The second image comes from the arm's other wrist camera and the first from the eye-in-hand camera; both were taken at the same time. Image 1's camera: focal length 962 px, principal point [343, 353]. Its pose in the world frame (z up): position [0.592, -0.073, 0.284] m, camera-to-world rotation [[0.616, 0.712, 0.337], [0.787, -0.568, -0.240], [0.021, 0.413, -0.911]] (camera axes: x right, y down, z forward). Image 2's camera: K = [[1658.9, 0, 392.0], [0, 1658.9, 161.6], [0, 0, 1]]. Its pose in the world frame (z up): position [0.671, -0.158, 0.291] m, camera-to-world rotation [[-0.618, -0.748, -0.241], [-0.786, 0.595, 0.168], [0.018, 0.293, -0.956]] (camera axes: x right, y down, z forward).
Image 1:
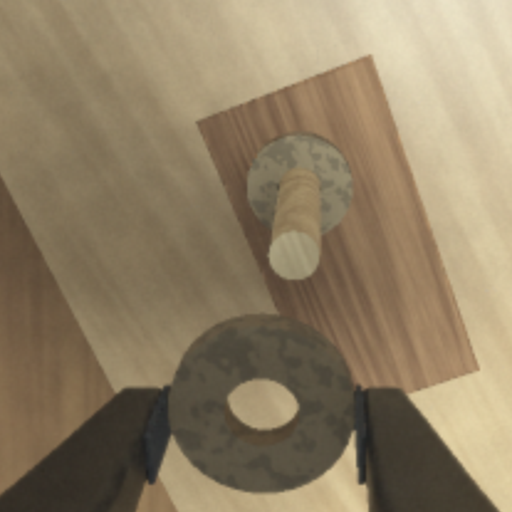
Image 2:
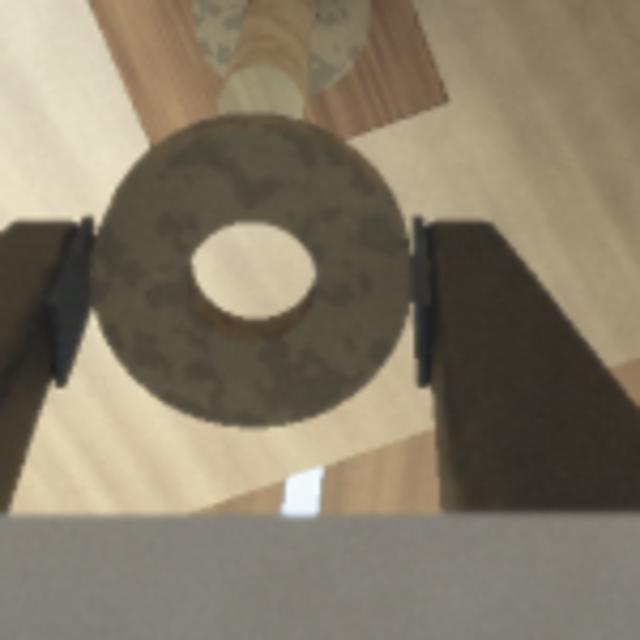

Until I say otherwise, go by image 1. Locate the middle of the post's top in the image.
[294, 256]
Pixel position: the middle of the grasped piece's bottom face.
[264, 397]
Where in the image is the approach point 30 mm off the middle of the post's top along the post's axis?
[289, 311]
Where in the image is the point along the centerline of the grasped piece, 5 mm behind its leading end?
[261, 412]
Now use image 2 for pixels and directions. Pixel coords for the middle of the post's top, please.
[260, 107]
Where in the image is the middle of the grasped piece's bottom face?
[255, 260]
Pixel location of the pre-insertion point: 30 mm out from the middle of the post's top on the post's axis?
[243, 183]
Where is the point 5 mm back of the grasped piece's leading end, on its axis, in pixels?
[252, 282]
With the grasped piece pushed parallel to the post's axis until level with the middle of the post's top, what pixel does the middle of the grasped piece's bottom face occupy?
[285, 89]
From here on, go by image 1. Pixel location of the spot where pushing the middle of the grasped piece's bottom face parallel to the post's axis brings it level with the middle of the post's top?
[279, 266]
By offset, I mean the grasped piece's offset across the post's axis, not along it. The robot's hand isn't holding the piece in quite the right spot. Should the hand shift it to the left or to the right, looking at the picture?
It should shift it to the right.
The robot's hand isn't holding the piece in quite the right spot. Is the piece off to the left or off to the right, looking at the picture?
It's off to the left.
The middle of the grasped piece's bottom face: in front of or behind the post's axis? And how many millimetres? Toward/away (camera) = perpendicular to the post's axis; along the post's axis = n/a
Behind, 2.5 mm
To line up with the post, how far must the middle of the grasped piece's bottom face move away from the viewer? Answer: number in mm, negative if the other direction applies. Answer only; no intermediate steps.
-2.5
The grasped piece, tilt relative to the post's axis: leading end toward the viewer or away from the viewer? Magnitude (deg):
Away, 0.8 deg
